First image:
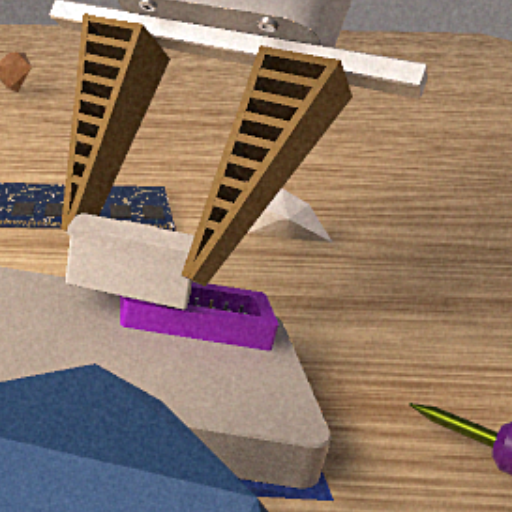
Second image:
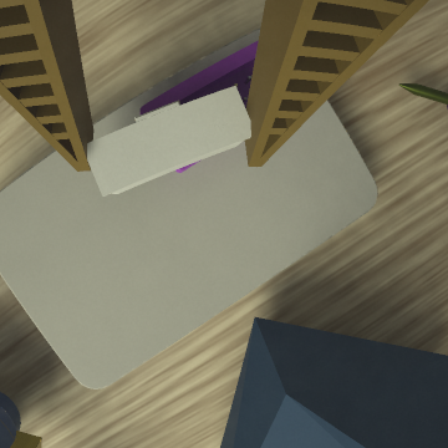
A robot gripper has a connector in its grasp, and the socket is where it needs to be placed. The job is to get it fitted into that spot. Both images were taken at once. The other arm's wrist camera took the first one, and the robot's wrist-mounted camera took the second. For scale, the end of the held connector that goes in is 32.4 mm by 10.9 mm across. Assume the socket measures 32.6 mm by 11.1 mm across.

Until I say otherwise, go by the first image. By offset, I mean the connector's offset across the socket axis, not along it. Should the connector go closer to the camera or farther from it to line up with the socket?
Farther
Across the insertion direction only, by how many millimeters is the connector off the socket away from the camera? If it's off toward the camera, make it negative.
-6.1 mm
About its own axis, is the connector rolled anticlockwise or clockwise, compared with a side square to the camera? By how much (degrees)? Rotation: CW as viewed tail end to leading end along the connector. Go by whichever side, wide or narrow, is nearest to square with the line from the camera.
clockwise, 6.6°
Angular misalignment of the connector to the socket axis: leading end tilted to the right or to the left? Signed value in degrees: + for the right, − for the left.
2.2
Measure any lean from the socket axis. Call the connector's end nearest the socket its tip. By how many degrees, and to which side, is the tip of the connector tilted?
2.2° to the right
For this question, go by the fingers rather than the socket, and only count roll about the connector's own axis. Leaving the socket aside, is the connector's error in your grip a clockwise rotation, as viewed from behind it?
No
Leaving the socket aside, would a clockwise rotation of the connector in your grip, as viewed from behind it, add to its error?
No
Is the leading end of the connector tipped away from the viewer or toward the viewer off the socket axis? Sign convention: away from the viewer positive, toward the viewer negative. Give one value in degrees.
0.7
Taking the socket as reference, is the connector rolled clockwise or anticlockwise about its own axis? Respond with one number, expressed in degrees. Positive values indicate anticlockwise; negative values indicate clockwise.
-11.1
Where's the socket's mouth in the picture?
(198, 296)
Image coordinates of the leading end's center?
(127, 287)
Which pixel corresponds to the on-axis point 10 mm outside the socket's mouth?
(205, 263)
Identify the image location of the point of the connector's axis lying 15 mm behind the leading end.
(135, 236)
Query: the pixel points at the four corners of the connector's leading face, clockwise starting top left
(74, 267), (190, 291), (186, 310), (64, 283)
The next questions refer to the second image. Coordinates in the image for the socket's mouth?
(228, 98)
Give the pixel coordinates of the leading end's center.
(168, 148)
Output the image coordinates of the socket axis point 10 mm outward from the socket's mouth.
(235, 86)
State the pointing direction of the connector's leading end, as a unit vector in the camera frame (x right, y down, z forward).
[-0.08, -0.20, 0.98]
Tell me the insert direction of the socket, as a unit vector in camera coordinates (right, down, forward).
[-0.11, -0.18, 0.98]
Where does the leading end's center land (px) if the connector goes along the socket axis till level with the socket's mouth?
(168, 149)
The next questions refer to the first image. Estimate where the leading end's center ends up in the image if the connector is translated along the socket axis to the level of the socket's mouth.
(127, 290)
